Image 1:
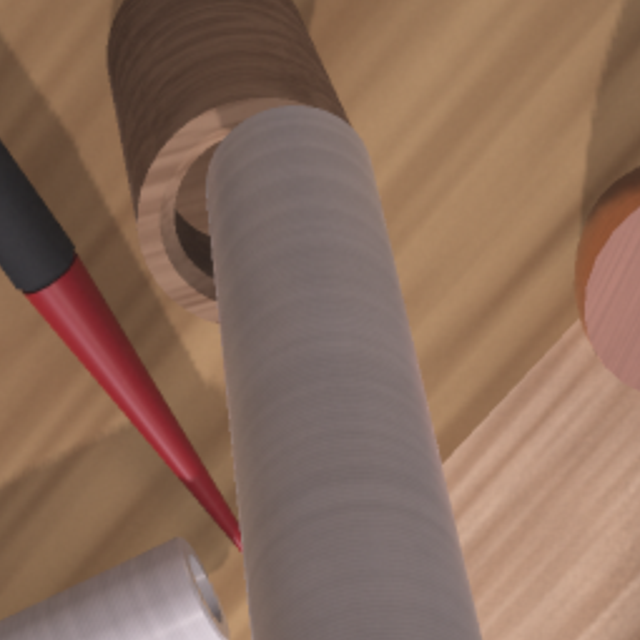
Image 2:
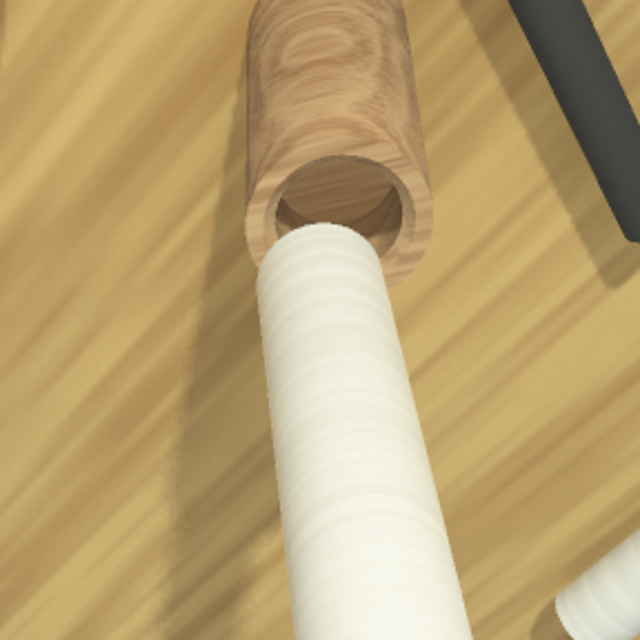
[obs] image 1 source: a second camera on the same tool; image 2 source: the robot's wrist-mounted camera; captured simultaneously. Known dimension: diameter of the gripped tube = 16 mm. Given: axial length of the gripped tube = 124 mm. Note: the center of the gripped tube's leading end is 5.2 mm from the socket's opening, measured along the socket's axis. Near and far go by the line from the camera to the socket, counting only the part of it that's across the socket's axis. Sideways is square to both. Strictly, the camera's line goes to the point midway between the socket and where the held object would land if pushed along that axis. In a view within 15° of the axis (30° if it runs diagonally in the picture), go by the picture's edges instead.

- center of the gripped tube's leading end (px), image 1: (289, 184)
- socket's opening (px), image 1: (257, 216)
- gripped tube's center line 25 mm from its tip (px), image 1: (311, 318)
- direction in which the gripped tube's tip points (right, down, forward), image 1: [0.00, -0.65, 0.76]
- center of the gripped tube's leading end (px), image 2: (319, 283)
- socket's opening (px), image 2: (339, 225)
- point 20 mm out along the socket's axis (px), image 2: (344, 315)
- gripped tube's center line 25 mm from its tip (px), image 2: (336, 380)
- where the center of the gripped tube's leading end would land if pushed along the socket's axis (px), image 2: (318, 261)
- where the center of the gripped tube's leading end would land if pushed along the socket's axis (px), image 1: (282, 165)

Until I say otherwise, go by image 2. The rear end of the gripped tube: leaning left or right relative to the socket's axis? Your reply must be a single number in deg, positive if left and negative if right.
-3

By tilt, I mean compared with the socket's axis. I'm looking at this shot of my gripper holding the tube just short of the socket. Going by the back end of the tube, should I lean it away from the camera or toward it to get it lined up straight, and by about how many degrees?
Away from the camera, 7°

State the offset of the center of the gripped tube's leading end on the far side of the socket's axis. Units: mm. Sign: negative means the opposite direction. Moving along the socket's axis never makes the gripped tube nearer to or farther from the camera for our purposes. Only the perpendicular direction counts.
+5

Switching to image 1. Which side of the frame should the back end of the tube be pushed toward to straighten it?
Right

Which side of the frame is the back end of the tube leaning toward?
Left
